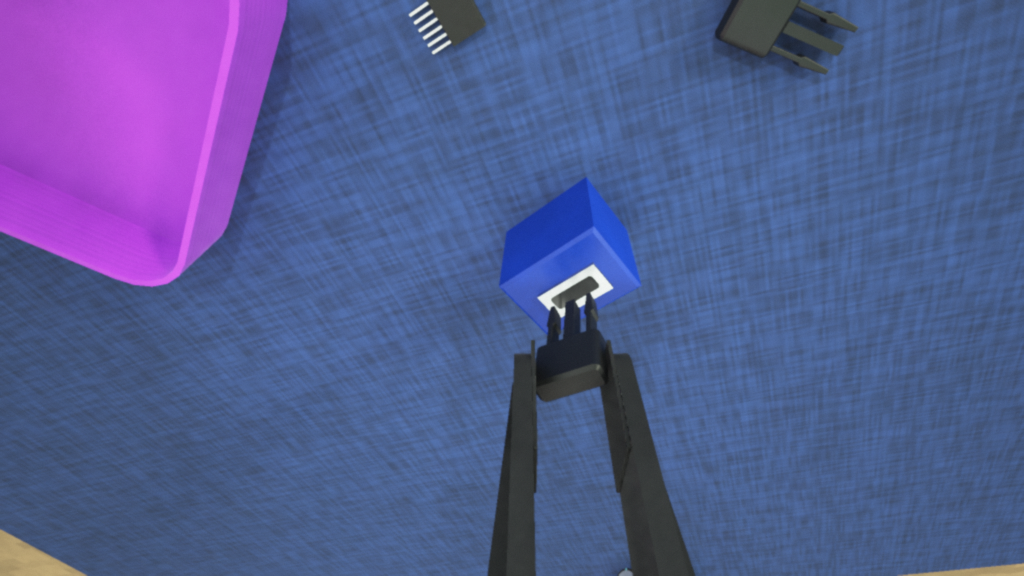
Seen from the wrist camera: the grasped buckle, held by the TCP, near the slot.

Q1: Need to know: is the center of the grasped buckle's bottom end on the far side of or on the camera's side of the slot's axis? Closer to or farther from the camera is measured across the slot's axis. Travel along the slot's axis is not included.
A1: camera's side
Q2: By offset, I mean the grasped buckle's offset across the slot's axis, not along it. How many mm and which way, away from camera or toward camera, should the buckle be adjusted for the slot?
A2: 1.5 mm away from the camera.
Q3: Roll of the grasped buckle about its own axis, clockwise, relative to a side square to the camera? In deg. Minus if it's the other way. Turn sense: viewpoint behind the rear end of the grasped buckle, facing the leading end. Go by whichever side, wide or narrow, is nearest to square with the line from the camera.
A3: -27
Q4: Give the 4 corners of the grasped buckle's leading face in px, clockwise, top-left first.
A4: [550, 307], [590, 292], [596, 303], [556, 318]
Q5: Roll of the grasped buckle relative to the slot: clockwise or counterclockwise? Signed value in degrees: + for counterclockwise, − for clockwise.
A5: -10
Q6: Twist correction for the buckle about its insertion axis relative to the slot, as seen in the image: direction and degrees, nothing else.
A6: counterclockwise 10°
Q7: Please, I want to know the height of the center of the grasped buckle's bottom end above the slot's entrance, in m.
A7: 0.0088 m
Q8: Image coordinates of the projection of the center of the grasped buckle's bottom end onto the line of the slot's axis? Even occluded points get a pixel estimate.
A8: [576, 308]
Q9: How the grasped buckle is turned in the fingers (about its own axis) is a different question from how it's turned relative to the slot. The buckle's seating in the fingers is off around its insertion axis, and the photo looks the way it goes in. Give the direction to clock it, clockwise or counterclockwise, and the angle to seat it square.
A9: clockwise, 28°
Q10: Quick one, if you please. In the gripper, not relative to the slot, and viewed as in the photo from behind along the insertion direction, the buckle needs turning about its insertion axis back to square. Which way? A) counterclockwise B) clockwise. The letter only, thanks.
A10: B
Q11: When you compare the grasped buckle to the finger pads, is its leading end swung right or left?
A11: right
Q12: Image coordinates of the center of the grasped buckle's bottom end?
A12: [573, 305]
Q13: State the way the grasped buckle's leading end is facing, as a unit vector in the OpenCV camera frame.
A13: [0.12, -0.53, 0.84]
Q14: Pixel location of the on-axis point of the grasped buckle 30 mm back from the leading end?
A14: [570, 365]
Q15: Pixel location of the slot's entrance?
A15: [574, 292]
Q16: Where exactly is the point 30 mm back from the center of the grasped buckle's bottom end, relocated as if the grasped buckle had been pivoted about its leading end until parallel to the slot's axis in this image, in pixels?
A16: [577, 371]
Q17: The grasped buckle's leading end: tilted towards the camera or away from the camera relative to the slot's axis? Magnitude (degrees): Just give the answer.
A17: away, 4°
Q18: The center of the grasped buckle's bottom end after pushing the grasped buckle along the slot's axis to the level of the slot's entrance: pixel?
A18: [572, 289]
